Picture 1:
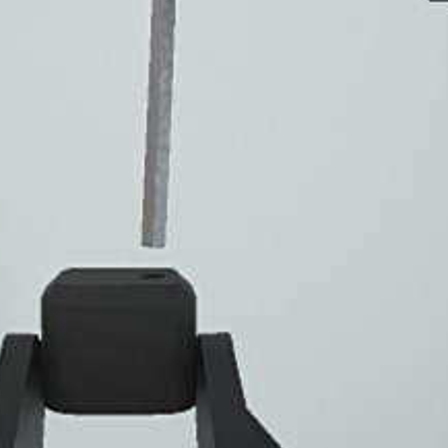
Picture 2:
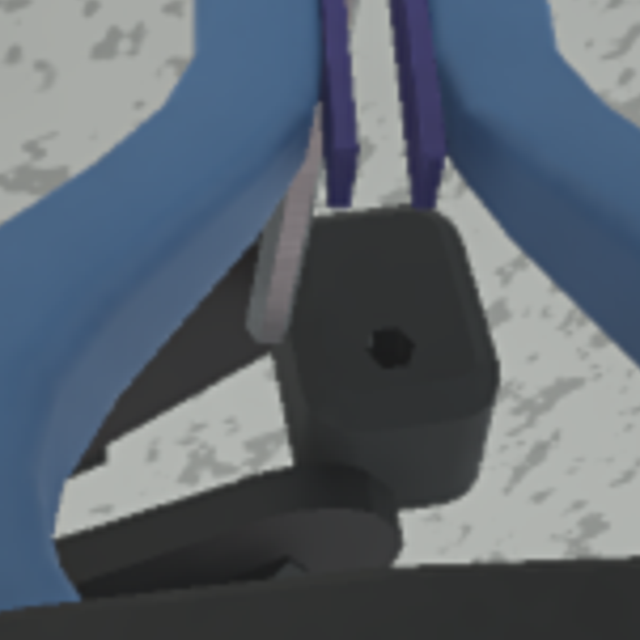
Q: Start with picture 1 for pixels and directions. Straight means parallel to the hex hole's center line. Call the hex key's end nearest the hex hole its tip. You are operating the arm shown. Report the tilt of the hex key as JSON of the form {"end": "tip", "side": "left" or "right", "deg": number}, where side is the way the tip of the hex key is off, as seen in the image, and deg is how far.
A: {"end": "tip", "side": "left", "deg": 3}

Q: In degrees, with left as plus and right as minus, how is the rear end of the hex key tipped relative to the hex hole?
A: -3°

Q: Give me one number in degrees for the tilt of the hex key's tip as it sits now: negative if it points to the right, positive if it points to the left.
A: +3°

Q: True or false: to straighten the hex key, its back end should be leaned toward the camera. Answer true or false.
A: true

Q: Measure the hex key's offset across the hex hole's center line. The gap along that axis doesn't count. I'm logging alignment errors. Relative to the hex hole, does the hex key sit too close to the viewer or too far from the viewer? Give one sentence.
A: It sits too close to the viewer.
